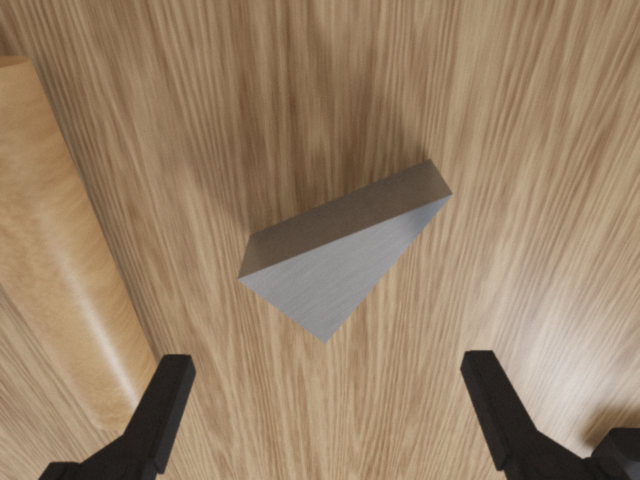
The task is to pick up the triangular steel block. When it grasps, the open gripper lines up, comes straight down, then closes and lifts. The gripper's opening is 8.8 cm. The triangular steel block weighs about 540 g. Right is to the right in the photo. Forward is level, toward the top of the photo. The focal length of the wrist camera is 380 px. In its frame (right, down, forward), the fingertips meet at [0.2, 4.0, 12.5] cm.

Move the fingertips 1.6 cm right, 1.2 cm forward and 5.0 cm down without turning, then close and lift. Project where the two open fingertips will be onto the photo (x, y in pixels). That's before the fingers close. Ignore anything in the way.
[259, 246] and [469, 243]

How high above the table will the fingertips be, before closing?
1.7 cm

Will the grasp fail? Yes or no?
Yes

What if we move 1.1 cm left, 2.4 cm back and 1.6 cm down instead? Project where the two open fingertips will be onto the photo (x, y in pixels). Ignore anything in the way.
[189, 368] and [409, 366]

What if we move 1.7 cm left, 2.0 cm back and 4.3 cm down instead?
[191, 314] and [385, 311]

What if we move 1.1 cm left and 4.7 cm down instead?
[199, 272] and [402, 269]

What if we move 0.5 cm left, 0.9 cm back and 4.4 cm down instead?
[214, 294] and [414, 291]
